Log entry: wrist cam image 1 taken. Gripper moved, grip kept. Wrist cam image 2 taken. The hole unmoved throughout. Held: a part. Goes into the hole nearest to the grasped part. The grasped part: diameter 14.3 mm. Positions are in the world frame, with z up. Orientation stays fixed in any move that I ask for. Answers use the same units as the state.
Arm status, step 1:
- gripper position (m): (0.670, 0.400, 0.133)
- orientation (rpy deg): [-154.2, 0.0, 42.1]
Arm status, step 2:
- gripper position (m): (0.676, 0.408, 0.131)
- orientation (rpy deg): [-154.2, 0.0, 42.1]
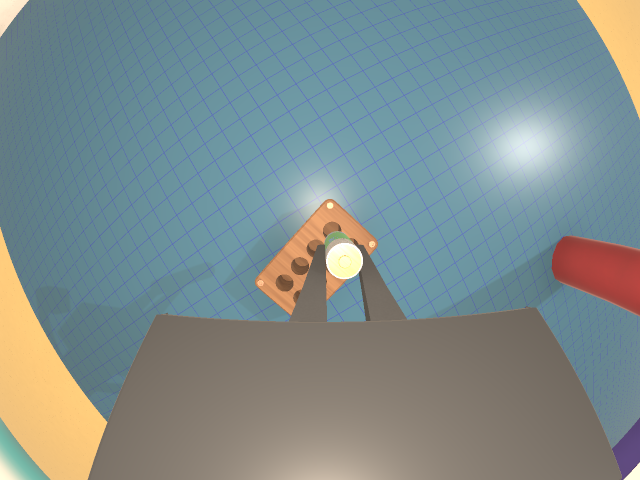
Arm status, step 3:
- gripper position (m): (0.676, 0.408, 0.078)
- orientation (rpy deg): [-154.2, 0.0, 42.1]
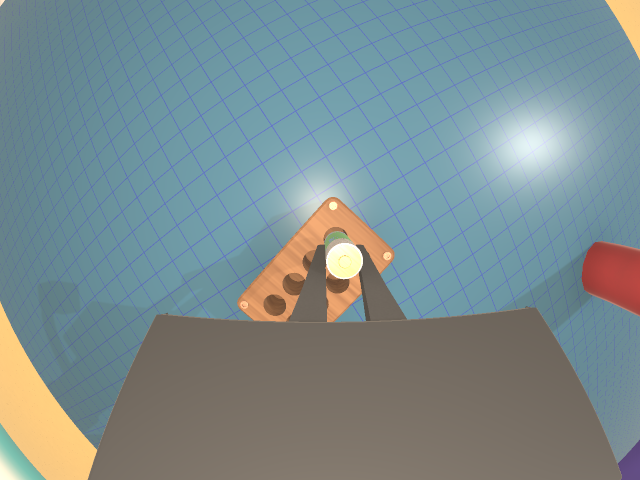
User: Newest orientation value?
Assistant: [-154.2, 0.0, 42.1]
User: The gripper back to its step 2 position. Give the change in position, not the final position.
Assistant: (0.000, 0.000, 0.053)
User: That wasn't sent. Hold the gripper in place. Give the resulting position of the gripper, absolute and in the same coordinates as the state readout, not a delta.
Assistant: (0.676, 0.408, 0.078)
